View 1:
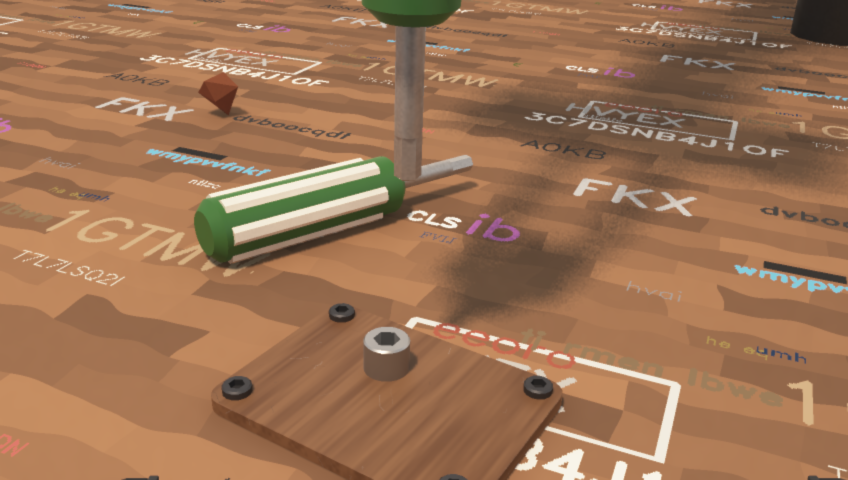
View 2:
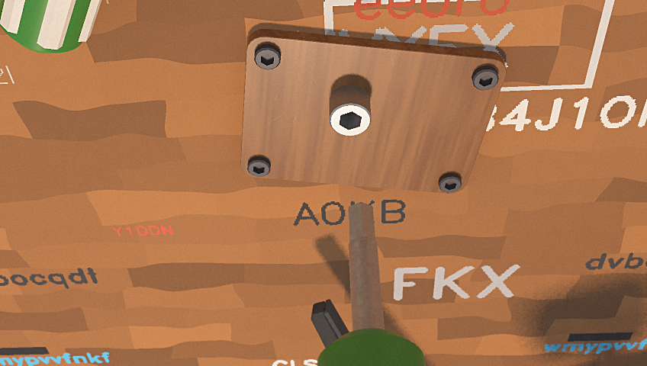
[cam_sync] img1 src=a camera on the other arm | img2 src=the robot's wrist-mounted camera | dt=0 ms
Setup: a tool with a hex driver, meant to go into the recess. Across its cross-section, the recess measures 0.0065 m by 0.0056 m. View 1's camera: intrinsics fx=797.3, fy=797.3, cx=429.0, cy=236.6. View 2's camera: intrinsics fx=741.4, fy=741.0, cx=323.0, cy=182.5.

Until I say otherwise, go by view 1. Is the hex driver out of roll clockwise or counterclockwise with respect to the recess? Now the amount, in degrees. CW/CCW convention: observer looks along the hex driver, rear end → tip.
Counterclockwise, 7°

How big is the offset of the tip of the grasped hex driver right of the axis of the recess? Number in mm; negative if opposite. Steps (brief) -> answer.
Tip at (407, 176), recess at (386, 338)
Gap along the axis ≈ 38.7 mm
Pushed straight in, it lands at (404, 324)
Its miss has a component of 17.4 px right
Scale that way ≈ 4.2 px/mm
Offset = 17.4 / 4.2 = 4.1 mm
Final answer: 4.1

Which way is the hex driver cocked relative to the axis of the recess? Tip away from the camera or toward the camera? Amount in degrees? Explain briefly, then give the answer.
Tip at (407, 176)
30 mm back along its center line: (410, 40)
If it were straight, that would be at (410, 39)
The difference has a component of 1.2 px toward the camera
At about 1.12 px/mm, that's 1.2 / 1.12 = 1.1 mm
Its rear end leans asin(1.1 / 30) = 2° that way, so its tip points away from the camera
Final answer: Away, 2°

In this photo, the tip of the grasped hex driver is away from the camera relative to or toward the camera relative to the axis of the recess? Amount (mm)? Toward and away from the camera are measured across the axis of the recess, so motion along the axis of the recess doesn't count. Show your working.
View 1: tip at (407, 176), recess at (386, 338)
View 2: tip at (360, 209), recess at (350, 120)
Let g be the gap along the axis, d the offset away from view 1's camera, and s the offset to the right in view 1
s ≈ 4.1 mm
In view 1 it looks 35.4 mm out along the axis: 0.83 g + 0.56 d - 0.01 s = 35.4
In view 2 it looks 19.4 mm out along the axis: 0.64 g - 0.7 d - 0.31 s = 19.4
Solving: g = 38.7 mm, d = 5.9 mm
Final answer: Away, 5.9 mm
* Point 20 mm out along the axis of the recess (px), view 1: (387, 263)
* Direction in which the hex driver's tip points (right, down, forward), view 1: [-0.03, 0.88, 0.48]
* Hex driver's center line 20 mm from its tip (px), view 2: (365, 284)
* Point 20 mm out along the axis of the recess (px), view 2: (352, 173)
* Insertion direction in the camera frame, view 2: [0.00, -0.70, 0.71]
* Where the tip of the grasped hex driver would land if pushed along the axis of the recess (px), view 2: (355, 99)
